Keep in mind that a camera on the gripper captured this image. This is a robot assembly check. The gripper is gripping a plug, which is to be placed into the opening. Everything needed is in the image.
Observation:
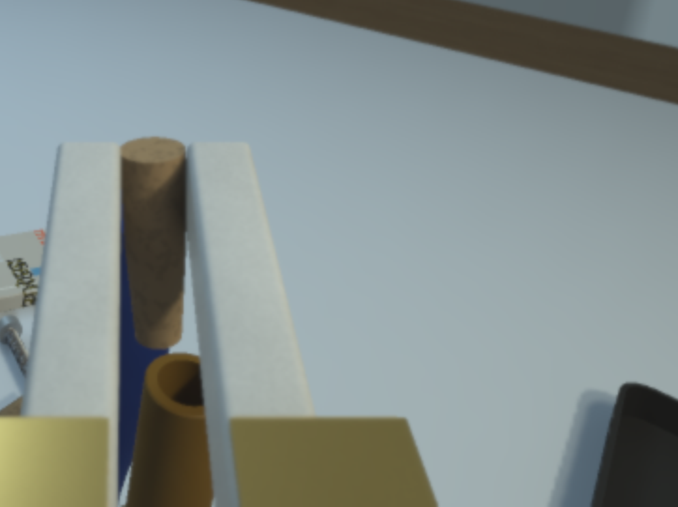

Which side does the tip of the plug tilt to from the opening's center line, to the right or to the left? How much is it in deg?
10° right

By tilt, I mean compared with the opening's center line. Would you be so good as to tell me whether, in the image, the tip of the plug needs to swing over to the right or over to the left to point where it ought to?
It needs to swing 10° over to the left.

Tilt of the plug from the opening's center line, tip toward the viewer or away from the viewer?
Toward

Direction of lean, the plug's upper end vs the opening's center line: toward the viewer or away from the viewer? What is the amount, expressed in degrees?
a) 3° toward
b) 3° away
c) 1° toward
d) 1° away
b
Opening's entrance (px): (188, 382)
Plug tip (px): (158, 334)
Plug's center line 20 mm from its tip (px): (155, 248)
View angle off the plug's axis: 56°
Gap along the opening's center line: 10.1 mm
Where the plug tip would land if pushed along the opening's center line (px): (152, 374)
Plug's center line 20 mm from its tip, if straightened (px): (170, 252)
